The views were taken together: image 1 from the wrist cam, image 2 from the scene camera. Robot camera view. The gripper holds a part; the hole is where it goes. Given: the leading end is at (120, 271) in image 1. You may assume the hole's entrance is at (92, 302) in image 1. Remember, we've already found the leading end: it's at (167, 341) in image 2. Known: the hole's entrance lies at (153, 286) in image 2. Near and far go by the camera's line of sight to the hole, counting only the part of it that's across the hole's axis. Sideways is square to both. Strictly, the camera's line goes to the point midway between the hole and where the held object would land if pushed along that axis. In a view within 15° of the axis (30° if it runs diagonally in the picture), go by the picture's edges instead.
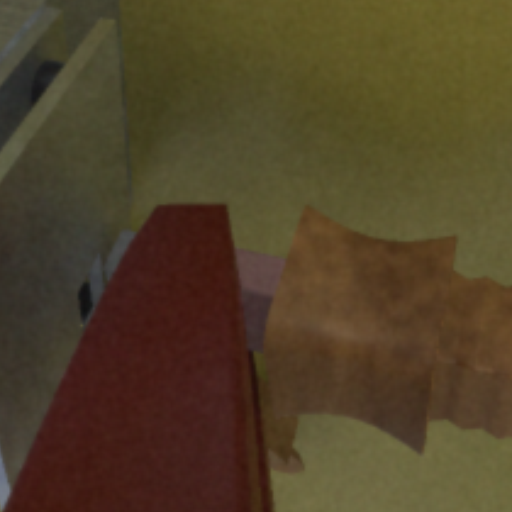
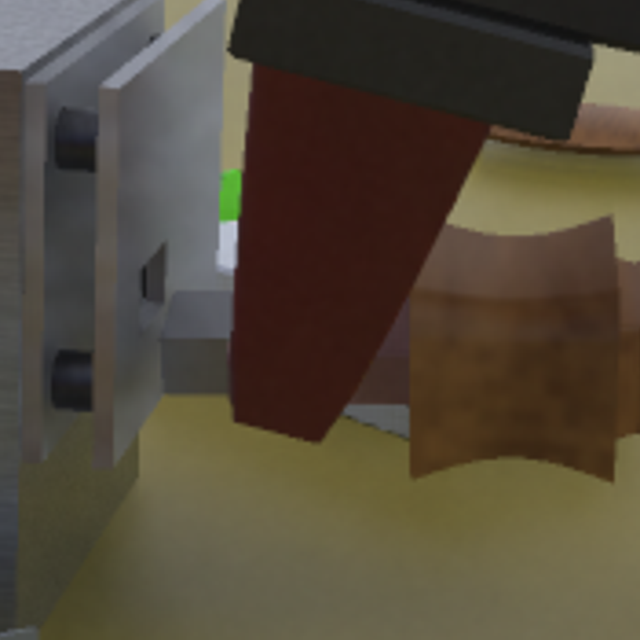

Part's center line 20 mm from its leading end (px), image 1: (283, 309)
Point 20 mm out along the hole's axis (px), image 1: (263, 343)
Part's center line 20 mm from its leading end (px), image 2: (402, 344)
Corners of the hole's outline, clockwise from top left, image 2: (166, 239), (164, 303), (139, 336), (141, 269)
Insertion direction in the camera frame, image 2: [-0.99, -0.08, 0.15]
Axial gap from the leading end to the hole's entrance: 1.4 mm
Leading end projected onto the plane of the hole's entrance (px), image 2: (152, 340)
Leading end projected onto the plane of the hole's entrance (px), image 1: (109, 269)
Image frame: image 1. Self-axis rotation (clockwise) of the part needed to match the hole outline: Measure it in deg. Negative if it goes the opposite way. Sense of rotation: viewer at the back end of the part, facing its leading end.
8.8
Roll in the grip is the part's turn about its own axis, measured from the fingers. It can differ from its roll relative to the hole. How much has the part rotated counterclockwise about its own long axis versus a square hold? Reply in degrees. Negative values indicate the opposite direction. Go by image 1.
0.0
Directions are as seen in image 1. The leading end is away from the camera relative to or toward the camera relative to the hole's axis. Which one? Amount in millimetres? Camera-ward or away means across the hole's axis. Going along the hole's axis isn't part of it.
Away, 2.6 mm
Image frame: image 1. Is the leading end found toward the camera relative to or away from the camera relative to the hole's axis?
Away
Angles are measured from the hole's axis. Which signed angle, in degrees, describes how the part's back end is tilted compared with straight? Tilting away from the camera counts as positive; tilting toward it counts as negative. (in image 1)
-5.2°
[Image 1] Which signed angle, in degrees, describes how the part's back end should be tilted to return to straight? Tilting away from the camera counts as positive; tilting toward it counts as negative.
+5.2°
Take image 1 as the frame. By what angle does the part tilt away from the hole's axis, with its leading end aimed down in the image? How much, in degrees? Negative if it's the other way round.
0.0
